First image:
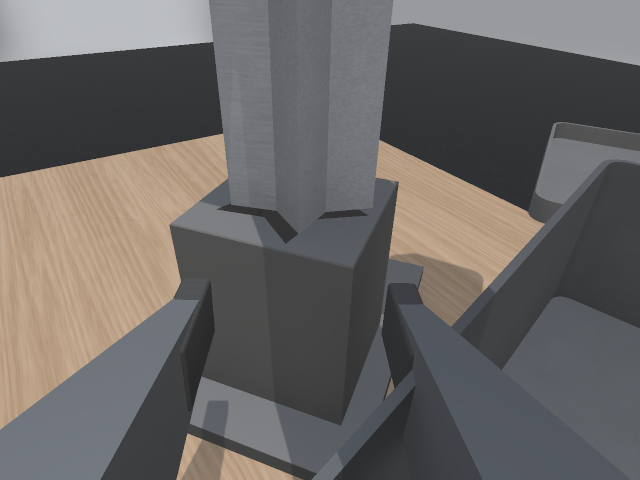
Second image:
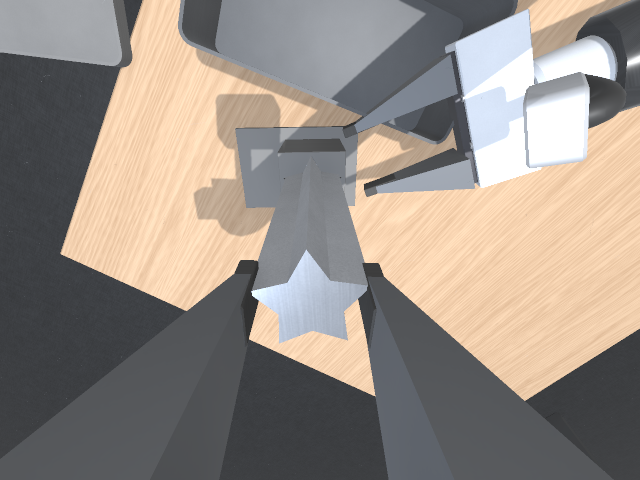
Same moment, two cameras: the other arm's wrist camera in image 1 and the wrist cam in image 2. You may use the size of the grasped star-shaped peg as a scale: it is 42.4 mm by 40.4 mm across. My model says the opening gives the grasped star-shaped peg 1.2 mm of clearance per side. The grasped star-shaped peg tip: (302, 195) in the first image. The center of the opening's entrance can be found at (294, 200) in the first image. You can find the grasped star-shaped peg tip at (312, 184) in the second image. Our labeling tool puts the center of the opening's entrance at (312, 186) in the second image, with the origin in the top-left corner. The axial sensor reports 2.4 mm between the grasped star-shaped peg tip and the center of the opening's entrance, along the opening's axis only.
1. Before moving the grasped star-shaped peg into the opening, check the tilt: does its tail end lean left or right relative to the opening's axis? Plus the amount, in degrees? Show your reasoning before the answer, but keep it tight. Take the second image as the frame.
Tip at (312, 184)
50 mm back along its center line: (312, 206)
If it were straight, that would be at (312, 206)
The difference has a component of 0.0 px left
At about 1.53 px/mm, that's 0.0 / 1.53 = 0.0 mm
Its tail end leans asin(0.0 / 50) = 0° that way
Answer: 0°

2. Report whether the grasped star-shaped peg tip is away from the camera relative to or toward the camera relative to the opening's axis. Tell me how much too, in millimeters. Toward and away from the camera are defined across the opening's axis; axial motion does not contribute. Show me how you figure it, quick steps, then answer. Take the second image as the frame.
The second image: tip at (312, 184), opening at (312, 186)
The first image: tip at (302, 195), opening at (294, 200)
Let g be the gap along the axis, d the offset away from the second image's camera, and s the offset to the right in the second image
s ≈ -0.1 mm
In the second image it looks -2.1 mm out along the axis: 0.29 g + 0.96 d = -2.1
In the first image it looks 1.5 mm out along the axis: 0.88 g + 0.21 d - 0.43 s = 1.5
Solving: g = 2.3 mm, d = -2.9 mm
Answer: toward, 2.9 mm

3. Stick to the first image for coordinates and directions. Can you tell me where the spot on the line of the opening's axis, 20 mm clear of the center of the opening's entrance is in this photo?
(293, 139)

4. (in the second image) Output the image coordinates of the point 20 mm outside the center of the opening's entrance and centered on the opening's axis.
(312, 194)

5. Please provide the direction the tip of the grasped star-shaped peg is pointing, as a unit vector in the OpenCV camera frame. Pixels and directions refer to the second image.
[-0.02, -0.46, 0.89]

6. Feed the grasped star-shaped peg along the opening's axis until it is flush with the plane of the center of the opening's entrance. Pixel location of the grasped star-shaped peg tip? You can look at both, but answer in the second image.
(312, 183)

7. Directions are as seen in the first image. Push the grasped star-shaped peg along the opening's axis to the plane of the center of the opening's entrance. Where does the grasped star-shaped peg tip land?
(302, 202)

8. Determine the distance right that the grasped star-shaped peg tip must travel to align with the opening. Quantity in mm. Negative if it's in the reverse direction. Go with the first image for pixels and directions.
-2.7

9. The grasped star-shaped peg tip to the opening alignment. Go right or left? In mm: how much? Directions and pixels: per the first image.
left, 2.7 mm
